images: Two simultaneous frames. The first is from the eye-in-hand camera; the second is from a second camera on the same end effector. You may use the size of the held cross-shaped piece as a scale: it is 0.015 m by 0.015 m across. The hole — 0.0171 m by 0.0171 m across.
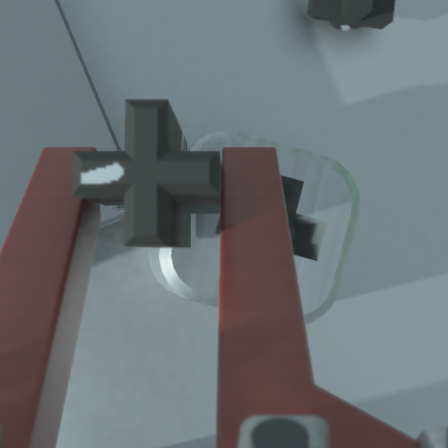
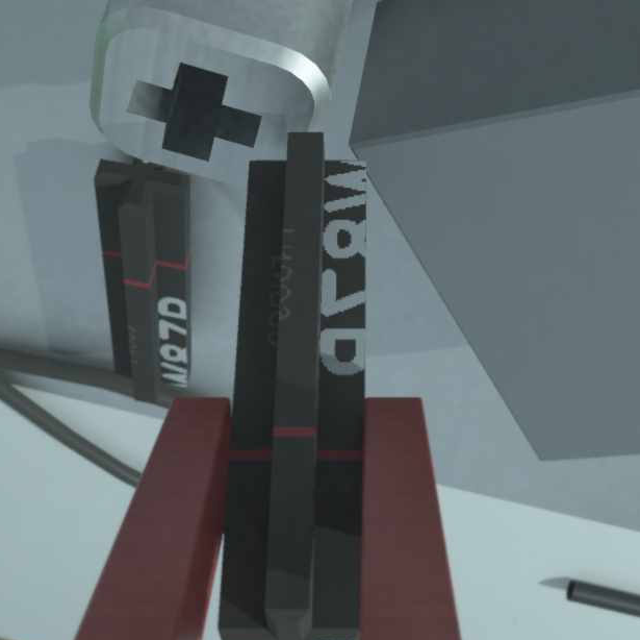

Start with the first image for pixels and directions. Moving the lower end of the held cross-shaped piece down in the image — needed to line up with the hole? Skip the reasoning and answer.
Yes
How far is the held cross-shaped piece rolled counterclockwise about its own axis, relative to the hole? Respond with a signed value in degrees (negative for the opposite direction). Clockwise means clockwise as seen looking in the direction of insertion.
15
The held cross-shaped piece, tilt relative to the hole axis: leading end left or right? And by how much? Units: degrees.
Right, 8°
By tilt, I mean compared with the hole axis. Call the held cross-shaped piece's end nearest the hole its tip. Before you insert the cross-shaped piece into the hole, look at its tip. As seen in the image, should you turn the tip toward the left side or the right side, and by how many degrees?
The left side, 8 degrees
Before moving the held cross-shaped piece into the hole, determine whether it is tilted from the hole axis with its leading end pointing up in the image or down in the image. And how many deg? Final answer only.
0°
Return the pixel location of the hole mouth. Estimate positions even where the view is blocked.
[271, 227]
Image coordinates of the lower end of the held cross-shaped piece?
[177, 199]
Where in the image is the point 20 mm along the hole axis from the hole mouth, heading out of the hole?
[295, 224]
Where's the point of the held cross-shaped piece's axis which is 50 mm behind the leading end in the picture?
[155, 180]
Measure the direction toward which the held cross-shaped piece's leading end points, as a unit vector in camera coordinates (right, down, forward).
[0.00, 0.09, 1.00]
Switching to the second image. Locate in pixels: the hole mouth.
[193, 113]
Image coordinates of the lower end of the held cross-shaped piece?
[308, 166]
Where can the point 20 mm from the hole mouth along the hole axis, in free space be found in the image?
[158, 236]
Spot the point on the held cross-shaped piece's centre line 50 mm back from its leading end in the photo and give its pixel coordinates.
[295, 516]
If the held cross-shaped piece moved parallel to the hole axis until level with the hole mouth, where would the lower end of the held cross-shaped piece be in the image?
[312, 148]
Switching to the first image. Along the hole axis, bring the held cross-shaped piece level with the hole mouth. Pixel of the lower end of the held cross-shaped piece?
[175, 200]
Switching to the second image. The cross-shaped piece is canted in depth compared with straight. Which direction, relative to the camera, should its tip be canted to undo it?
Toward the camera
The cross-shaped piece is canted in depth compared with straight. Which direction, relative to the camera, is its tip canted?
Away from the camera
